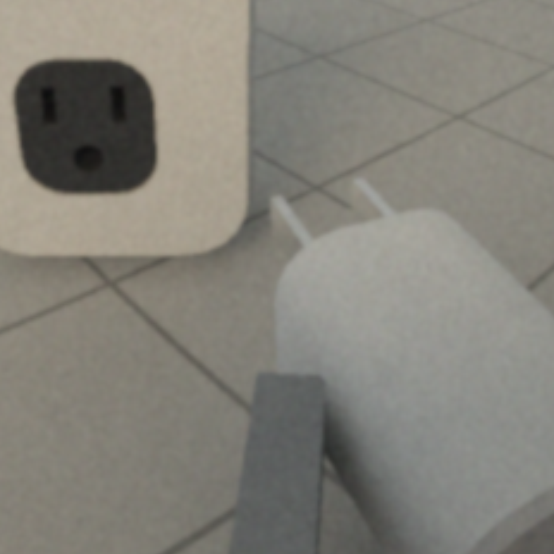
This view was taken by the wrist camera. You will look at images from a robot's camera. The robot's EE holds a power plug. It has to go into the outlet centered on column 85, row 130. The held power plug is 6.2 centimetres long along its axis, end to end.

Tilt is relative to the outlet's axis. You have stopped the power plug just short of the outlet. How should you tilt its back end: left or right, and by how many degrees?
Left, 15°
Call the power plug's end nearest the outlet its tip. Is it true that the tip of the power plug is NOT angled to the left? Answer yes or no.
no
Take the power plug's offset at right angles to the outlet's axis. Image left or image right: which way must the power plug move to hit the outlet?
Image left
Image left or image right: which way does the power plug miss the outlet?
Image right
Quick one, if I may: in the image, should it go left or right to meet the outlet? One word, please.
left
